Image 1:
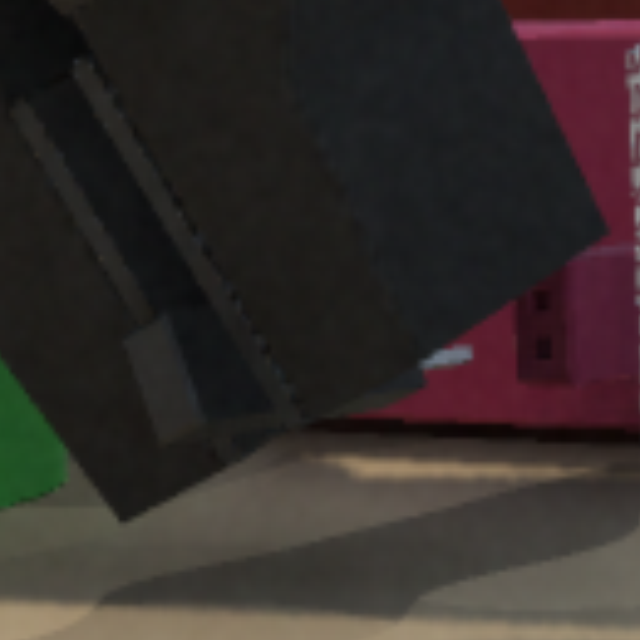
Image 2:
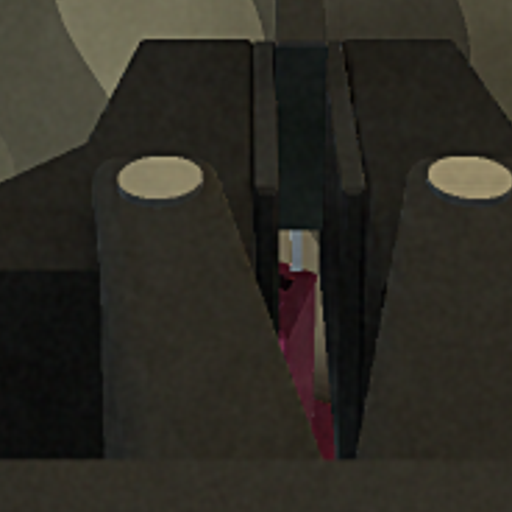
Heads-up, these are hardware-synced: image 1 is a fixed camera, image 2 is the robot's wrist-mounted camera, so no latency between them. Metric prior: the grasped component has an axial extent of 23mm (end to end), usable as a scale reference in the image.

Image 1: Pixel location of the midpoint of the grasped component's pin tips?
[458, 333]
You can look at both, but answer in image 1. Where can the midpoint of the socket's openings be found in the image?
[539, 323]
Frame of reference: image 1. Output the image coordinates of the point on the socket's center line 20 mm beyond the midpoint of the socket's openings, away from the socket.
[290, 363]
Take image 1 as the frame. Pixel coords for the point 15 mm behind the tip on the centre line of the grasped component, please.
[269, 362]
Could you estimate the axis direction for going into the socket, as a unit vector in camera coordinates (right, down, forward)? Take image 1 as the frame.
[0.65, -0.13, 0.74]
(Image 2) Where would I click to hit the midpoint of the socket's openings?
[277, 294]
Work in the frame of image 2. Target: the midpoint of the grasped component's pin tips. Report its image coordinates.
[295, 254]
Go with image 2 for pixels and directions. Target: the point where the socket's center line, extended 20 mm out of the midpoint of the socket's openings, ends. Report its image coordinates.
[280, 100]
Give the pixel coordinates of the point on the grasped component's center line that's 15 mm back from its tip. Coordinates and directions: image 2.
[298, 105]
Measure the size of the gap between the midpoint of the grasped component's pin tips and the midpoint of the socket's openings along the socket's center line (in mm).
5
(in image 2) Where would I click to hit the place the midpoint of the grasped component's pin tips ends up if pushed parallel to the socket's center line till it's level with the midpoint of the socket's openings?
[294, 300]
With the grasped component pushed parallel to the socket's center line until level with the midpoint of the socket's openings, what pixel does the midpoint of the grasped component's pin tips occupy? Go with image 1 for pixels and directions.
[519, 323]
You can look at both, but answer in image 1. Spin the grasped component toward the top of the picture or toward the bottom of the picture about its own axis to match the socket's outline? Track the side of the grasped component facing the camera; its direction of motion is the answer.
Down
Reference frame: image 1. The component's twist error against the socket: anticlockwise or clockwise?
The twist error is anticlockwise.
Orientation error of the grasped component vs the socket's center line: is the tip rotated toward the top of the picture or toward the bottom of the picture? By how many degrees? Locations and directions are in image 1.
0°
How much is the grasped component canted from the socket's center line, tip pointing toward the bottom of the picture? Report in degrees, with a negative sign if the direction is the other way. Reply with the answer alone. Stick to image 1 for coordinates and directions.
0
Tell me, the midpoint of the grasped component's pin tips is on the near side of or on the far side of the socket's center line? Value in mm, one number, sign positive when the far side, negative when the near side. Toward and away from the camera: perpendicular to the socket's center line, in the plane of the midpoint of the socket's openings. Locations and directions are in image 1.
1
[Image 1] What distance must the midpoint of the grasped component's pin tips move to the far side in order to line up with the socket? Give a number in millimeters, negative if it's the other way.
-1
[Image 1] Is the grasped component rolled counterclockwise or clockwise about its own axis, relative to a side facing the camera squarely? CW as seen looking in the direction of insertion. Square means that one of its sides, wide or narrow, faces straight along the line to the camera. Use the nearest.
Counterclockwise
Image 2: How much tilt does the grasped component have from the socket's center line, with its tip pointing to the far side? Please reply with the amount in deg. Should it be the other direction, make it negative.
0
